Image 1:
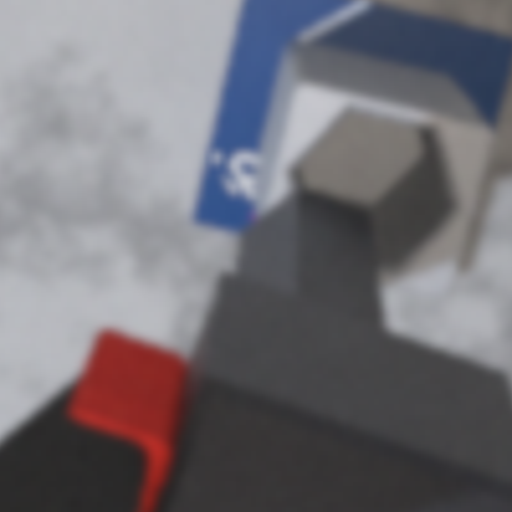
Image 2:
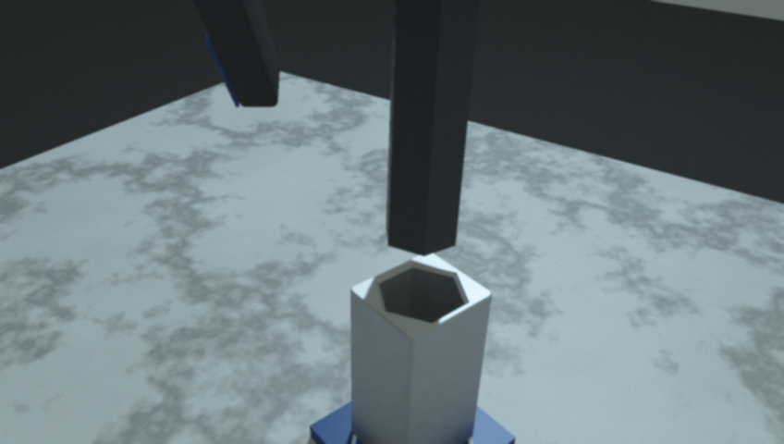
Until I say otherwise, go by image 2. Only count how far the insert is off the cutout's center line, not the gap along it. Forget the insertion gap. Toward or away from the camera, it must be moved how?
Toward the camera
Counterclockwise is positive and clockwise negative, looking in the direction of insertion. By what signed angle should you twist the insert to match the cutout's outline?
+7°
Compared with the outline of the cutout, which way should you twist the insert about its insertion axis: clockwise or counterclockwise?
Twist it counterclockwise.
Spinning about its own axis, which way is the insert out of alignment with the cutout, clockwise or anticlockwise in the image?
It's out clockwise.
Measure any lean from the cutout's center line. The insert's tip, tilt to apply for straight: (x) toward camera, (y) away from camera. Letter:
y
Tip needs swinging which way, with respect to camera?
Away from the camera.
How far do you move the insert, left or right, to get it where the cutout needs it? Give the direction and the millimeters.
1 mm right
